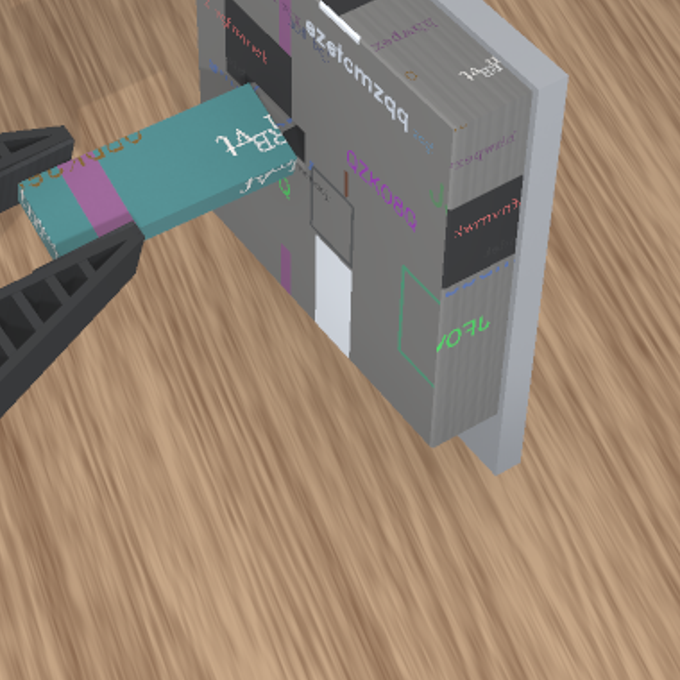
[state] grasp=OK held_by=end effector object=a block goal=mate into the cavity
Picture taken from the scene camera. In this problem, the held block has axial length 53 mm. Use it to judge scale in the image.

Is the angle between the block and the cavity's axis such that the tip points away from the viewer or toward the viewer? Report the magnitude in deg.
4 degrees toward
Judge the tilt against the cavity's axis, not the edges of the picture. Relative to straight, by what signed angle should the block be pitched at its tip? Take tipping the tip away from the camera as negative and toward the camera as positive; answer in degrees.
-4°
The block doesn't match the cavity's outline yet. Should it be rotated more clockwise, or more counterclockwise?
It should be rotated more counterclockwise.
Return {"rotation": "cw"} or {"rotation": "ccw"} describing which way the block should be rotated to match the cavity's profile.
{"rotation": "ccw"}
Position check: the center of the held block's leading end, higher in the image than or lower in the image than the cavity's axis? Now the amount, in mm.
1.6 mm lower
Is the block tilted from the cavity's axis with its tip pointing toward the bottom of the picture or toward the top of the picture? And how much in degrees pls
1 degree down
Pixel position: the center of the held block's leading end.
(271, 128)
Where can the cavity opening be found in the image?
(272, 118)
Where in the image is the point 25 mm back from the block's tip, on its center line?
(163, 175)
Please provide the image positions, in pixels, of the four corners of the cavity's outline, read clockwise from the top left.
(242, 72), (303, 133), (303, 166), (243, 104)
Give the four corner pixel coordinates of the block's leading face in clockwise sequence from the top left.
(249, 82), (297, 157), (293, 173), (246, 99)
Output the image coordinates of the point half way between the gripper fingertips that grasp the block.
(99, 199)
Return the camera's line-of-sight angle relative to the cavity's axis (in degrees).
66
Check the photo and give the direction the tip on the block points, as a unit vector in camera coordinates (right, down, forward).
[0.88, -0.41, 0.25]
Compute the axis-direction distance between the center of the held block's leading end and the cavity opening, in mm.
1.7
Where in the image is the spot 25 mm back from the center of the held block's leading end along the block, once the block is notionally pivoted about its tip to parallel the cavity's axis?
(167, 177)
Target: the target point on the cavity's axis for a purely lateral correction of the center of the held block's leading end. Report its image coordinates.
(265, 122)
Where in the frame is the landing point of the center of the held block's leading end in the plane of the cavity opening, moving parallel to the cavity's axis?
(278, 124)
